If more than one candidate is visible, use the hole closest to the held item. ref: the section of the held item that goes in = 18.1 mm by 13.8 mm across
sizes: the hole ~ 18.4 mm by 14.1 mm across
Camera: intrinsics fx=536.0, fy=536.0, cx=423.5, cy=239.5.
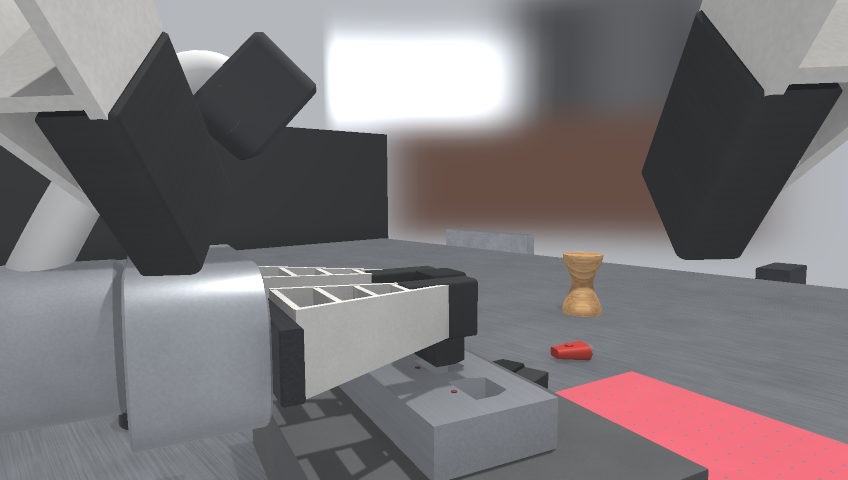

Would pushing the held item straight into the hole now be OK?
Yes. It's lined up and straight, so guide it straight in.

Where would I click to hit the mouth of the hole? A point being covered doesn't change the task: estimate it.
(440, 364)

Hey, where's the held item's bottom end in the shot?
(440, 357)

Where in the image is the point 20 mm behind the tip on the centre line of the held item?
(440, 307)

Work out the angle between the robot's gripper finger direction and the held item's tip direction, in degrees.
90

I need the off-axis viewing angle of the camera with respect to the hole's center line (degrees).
71

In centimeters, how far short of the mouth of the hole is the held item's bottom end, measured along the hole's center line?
0.2 cm

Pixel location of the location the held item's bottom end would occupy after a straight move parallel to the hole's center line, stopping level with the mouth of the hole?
(440, 364)

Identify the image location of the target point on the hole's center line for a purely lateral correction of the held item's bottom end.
(440, 357)
